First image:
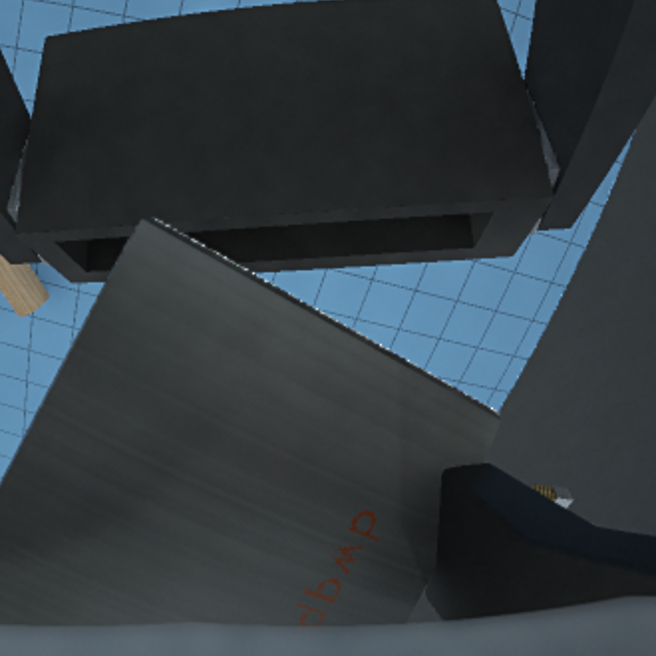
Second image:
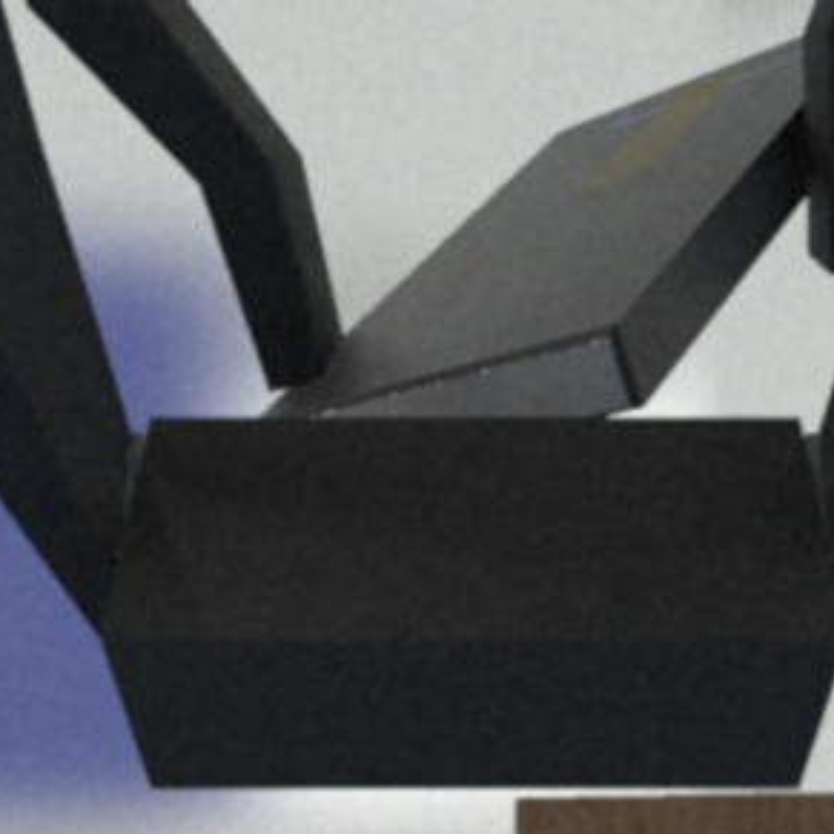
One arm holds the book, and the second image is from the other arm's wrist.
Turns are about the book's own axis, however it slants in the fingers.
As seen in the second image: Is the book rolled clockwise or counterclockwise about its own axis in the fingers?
counterclockwise

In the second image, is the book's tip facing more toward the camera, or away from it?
toward
